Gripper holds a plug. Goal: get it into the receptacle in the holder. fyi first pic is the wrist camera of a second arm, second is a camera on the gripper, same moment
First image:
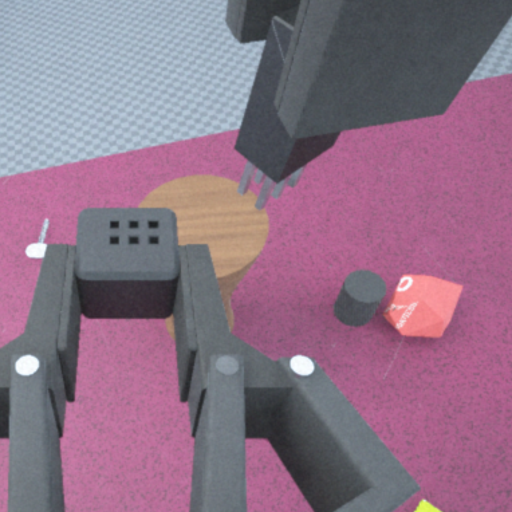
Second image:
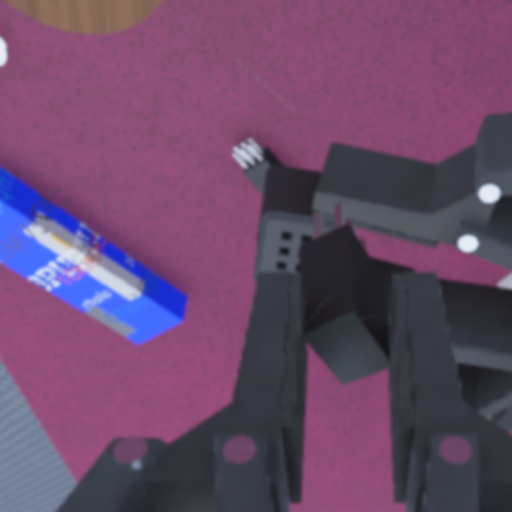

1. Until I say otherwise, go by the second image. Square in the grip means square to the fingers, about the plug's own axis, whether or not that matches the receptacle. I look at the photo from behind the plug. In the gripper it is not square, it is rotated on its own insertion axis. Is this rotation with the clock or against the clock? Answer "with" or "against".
against
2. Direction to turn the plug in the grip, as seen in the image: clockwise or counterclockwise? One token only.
clockwise
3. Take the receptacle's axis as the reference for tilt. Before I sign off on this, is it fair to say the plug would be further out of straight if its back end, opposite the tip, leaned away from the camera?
No
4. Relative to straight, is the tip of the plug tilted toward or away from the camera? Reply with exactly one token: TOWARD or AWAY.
AWAY
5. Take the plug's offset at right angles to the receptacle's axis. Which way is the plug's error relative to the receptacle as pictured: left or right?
Right
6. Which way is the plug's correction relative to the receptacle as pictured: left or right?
Left
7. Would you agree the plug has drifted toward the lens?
Yes
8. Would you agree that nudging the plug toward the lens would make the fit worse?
Yes
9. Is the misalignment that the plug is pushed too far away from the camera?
No
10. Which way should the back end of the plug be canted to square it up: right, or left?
It should be canted left.
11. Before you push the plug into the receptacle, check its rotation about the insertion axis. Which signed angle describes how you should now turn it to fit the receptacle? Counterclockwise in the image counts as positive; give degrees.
-39°
